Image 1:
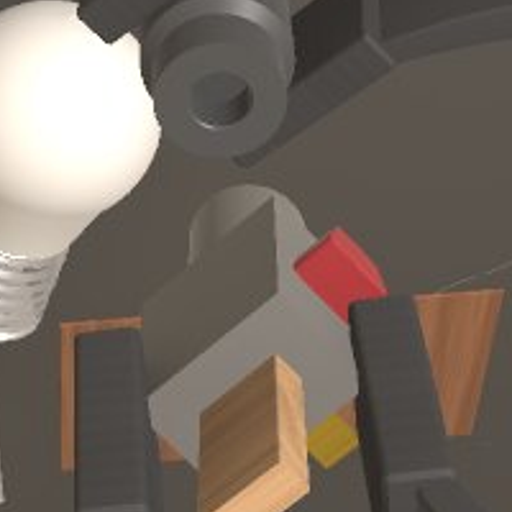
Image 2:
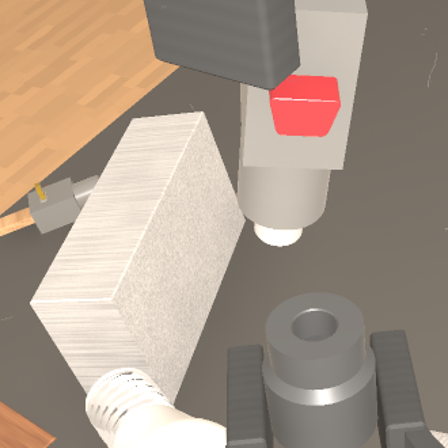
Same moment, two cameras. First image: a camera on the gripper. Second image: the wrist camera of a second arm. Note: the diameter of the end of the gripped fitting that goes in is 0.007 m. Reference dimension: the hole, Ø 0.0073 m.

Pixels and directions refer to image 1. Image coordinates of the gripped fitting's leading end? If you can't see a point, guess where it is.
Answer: (247, 216)
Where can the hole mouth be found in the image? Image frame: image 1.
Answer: (220, 101)
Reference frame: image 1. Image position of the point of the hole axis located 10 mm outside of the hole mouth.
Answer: (223, 148)
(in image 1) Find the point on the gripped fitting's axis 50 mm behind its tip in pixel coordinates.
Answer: (251, 452)
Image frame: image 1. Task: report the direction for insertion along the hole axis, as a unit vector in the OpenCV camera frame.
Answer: [-0.02, -0.63, 0.77]
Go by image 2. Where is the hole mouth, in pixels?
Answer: (314, 324)
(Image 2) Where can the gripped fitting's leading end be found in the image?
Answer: (278, 230)
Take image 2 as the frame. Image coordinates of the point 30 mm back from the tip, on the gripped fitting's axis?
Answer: (297, 48)
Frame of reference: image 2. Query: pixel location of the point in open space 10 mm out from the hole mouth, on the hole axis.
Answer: (309, 276)
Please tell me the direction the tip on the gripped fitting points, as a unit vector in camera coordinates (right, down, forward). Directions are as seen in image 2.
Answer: [-0.10, 0.64, 0.76]
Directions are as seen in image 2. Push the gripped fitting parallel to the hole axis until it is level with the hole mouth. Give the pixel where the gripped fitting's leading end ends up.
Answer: (290, 325)
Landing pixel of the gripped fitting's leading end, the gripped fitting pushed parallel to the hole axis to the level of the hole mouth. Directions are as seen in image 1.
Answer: (239, 124)
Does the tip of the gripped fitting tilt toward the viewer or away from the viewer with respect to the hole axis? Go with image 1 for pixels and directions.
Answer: Away
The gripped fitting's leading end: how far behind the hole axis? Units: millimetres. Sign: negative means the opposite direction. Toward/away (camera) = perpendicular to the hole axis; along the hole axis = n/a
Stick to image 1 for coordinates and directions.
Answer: 3
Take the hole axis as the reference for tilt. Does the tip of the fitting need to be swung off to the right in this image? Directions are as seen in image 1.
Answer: No.
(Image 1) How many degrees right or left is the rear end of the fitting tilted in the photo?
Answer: 1.7° left.
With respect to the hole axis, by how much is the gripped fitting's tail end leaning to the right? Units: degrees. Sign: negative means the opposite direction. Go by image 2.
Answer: 10.0
